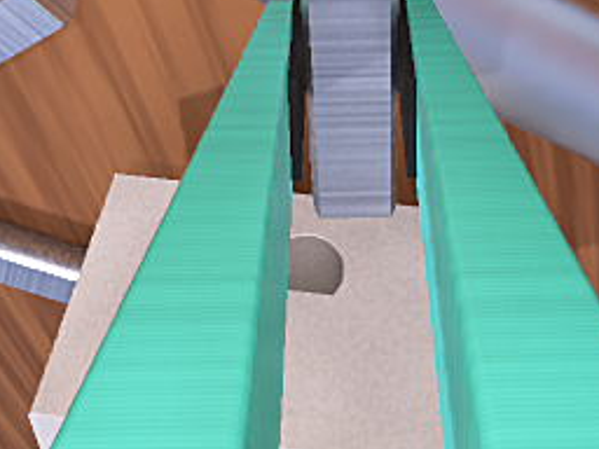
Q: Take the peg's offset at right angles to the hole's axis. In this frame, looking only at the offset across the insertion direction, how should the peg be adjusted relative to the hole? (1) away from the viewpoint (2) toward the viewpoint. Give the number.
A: 1
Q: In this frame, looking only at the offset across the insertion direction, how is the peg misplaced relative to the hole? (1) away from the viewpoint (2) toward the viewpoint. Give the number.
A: 2
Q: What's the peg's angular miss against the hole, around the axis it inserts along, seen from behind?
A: 9 degrees counterclockwise
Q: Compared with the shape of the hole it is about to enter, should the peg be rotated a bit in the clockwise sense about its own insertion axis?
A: Yes
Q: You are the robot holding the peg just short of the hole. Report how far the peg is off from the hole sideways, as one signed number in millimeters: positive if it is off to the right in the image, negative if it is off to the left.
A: +7.6 mm
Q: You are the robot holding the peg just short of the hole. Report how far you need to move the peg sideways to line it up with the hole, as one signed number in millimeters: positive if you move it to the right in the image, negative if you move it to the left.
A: -7.6 mm
